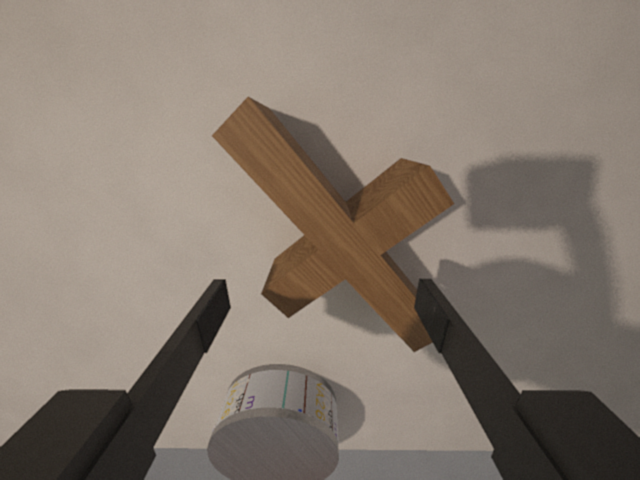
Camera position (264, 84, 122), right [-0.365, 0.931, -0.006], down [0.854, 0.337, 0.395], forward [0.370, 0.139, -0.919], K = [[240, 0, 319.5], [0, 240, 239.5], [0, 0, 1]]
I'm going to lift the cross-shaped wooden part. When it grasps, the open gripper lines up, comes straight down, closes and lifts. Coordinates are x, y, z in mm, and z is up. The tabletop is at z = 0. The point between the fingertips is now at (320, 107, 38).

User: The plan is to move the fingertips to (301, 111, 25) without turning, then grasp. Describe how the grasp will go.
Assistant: It's held firmly, and lifts cleanly.

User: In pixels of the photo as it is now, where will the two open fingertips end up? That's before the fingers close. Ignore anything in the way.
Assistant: (257, 246) and (435, 246)

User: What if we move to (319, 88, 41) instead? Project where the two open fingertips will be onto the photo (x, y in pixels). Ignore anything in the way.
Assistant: (181, 281) and (379, 281)

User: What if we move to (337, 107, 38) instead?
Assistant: (220, 322) and (397, 322)
